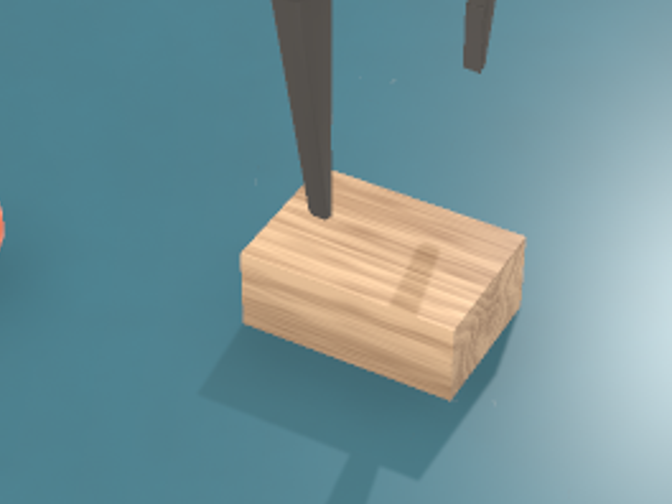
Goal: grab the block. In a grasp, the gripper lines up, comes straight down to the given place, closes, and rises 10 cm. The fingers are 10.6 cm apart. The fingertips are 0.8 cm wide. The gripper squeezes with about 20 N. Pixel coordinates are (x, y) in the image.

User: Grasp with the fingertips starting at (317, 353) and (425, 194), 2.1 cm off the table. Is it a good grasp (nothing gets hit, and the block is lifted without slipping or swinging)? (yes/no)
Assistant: yes
